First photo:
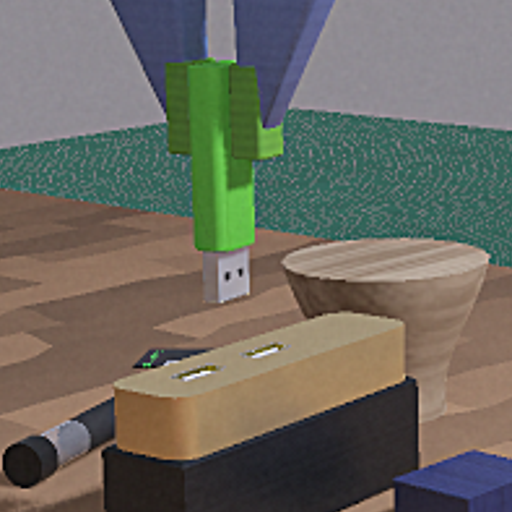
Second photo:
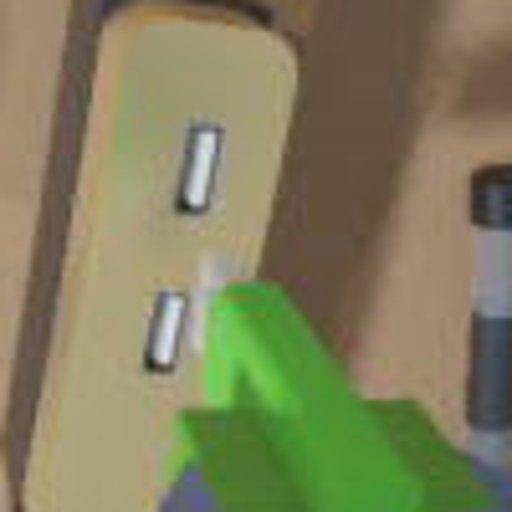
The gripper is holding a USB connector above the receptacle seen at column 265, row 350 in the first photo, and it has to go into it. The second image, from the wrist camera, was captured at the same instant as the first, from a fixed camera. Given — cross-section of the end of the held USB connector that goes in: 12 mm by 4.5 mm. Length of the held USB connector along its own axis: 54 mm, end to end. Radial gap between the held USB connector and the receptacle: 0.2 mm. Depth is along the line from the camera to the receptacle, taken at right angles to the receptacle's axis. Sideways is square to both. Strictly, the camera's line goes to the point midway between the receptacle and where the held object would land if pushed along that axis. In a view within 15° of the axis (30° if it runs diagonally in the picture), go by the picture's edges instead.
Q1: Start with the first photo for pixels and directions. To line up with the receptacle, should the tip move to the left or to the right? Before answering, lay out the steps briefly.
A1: Tip at (227, 297), receptacle at (265, 350)
Gap along the axis ≈ 15.1 mm
Pushed straight in, it lands at (229, 361)
Its miss has a component of 36.4 px to the left
Scale that way ≈ 4.3 px/mm
Offset = 36.4 / 4.3 = 8.5 mm
=> Right
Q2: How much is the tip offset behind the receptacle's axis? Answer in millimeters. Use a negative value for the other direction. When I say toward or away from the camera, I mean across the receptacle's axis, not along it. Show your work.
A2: The first photo: tip at (227, 297), receptacle at (265, 350)
The second photo: tip at (214, 297), receptacle at (165, 333)
Let g be the gap along the axis, d the offset away from the first photo's camera, and s the offset to the right in the first photo
s ≈ -8.5 mm
In the first photo it looks 12.5 mm out along the axis: 0.97 g + 0.25 d = 12.5
In the second photo it looks -1.3 mm out along the axis: 0.48 g + 0.87 d + 0.11 s = -1.3
Solving: g = 15.1 mm, d = -8.8 mm
=> -8.8
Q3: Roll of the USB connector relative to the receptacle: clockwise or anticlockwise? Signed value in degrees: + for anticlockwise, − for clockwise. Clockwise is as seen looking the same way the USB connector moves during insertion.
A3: 6
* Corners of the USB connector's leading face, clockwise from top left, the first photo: (203, 302), (234, 291), (250, 293), (219, 303)
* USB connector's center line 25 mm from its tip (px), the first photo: (222, 190)
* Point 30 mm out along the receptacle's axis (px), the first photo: (261, 225)
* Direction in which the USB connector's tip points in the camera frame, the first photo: [0.02, 0.98, 0.20]
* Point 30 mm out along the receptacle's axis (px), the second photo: (219, 444)
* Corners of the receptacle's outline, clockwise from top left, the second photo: (157, 290), (191, 293), (173, 374), (140, 371)
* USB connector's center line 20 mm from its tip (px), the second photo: (259, 371)
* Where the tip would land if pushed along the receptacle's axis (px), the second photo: (186, 251)
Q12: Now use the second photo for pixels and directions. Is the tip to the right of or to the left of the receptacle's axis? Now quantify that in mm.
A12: 7.8 mm right
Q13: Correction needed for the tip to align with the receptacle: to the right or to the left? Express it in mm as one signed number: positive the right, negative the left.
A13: -7.8
